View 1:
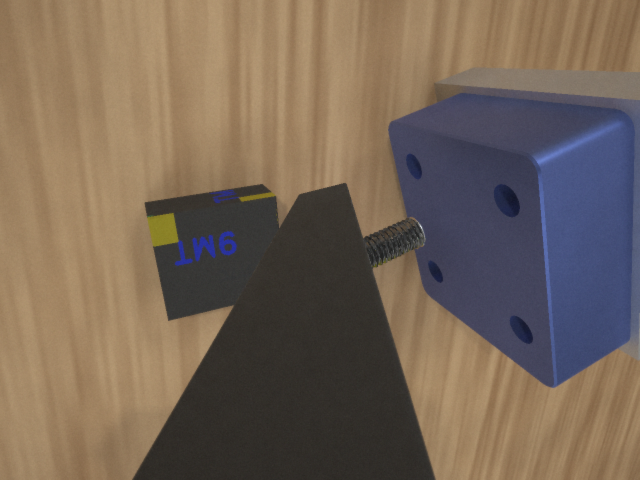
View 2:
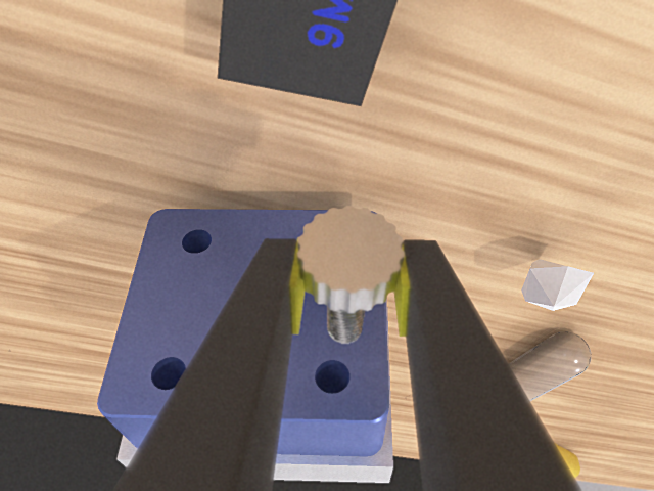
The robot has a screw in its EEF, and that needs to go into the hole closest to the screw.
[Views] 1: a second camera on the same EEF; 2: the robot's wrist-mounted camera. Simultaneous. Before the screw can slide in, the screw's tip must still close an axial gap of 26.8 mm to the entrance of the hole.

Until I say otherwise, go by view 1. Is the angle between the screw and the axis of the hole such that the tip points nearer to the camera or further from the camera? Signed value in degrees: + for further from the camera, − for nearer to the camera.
+1.3
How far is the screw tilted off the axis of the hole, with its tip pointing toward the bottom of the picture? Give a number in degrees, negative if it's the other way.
+1.6
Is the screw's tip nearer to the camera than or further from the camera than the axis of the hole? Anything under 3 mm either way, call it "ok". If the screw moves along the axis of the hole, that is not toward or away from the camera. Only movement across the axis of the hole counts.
ok
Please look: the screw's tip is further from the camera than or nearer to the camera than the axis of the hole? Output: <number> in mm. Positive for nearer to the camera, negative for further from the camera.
+1.6
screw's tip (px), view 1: [416, 231]
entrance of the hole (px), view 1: [506, 200]
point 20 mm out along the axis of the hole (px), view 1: [442, 232]
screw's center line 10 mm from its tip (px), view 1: [381, 247]
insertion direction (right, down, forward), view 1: [0.88, -0.40, 0.23]
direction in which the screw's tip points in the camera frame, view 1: [0.89, -0.38, 0.25]
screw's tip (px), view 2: [344, 328]
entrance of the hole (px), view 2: [332, 376]
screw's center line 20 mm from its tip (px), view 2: [348, 280]
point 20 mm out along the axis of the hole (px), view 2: [330, 342]
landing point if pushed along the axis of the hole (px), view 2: [344, 376]
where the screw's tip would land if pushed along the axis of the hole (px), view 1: [504, 189]
